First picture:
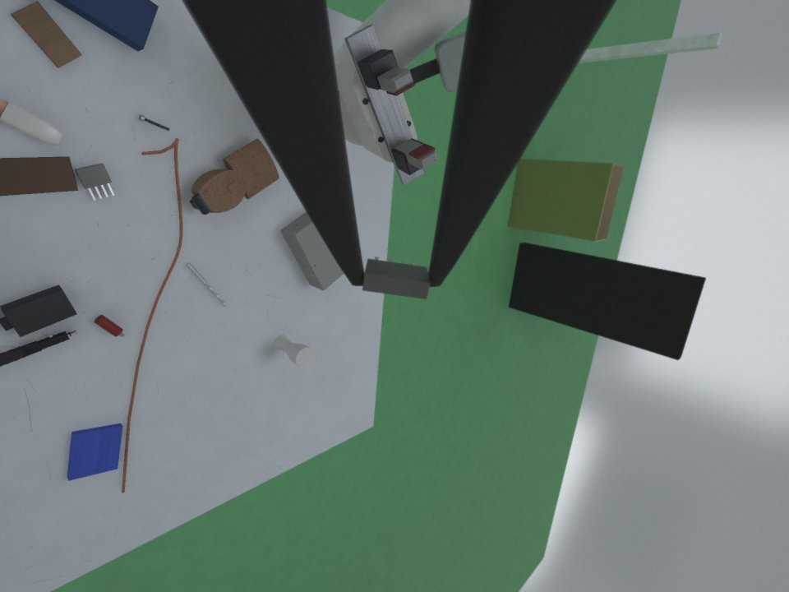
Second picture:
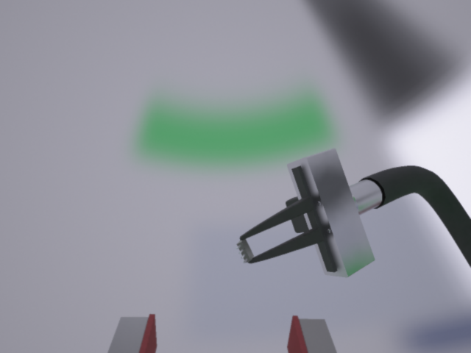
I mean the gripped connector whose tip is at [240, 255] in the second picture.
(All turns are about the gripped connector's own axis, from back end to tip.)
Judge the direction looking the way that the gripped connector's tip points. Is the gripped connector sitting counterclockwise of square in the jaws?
No
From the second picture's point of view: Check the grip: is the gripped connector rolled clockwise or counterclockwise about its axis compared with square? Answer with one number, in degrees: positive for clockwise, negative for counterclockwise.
-8
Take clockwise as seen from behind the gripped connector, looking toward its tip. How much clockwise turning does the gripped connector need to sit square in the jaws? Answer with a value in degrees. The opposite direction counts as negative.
-8
